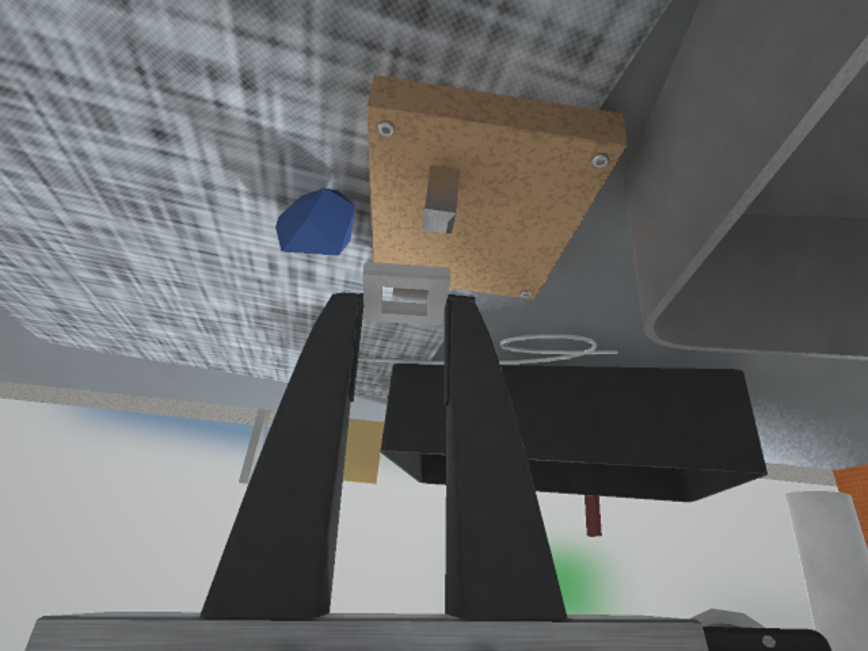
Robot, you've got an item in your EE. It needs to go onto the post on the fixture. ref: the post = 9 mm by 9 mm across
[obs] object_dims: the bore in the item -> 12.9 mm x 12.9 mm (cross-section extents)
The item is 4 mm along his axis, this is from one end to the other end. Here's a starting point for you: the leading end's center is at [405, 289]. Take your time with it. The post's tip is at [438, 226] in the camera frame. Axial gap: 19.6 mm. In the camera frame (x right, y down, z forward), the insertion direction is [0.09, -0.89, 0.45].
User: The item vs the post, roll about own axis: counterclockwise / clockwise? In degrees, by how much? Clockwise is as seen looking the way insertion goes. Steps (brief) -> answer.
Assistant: Across its leading end, its midline runs from [365, 286] to [445, 291]
Matched to the post, that would run from [365, 286] to [445, 291]
So it's rolled about 0°
=> 0°
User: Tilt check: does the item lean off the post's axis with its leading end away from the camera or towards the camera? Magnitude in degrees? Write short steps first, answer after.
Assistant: Leading end at [405, 289]
10 mm back along its center line: [403, 319]
If it were straight, that would be at [401, 320]
The difference has a component of 1.3 px towards the camera
At about 1.7 px/mm, that's 1.3 / 1.7 = 0.8 mm
Its rear end leans asin(0.8 / 10) = 5° that way, so its leading end points away from the camera
=> Away, 5°
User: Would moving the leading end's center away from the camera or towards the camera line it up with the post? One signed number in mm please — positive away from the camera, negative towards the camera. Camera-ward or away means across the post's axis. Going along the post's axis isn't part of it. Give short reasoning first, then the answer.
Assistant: Leading end at [405, 289], post at [438, 226]
Gap along the axis ≈ 19.6 mm
Pushed straight on, it lands at [413, 233]
Its miss has a component of 10.4 px away from the camera
Scale that way ≈ 2.17 px/mm
Offset = 10.4 / 2.17 = 4.8 mm
=> -4.8
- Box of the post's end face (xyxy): [428, 219, 447, 233]
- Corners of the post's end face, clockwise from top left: [430, 219], [447, 222], [445, 233], [428, 230]
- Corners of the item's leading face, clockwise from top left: [363, 260], [450, 267], [440, 313], [366, 308]
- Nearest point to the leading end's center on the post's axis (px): [431, 283]
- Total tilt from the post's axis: 6°
